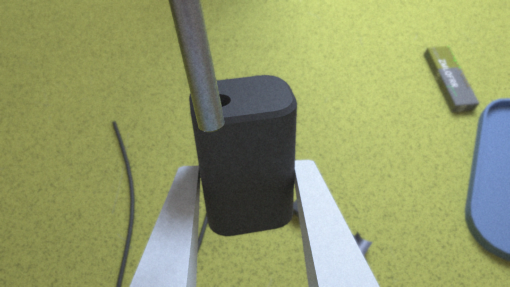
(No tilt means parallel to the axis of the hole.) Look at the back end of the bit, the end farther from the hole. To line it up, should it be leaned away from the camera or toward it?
Toward it
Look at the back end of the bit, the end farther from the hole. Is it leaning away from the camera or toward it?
Away
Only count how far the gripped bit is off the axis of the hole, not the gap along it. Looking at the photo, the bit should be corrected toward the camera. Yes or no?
No
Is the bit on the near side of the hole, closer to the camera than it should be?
Yes
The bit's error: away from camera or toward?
Toward the camera.
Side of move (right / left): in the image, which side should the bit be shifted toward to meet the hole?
Right
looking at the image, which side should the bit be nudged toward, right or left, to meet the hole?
right
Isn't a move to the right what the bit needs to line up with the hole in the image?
Yes
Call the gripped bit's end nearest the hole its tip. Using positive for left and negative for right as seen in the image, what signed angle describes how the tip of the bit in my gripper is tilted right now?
-5°
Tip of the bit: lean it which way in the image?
Left
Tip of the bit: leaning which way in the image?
Right
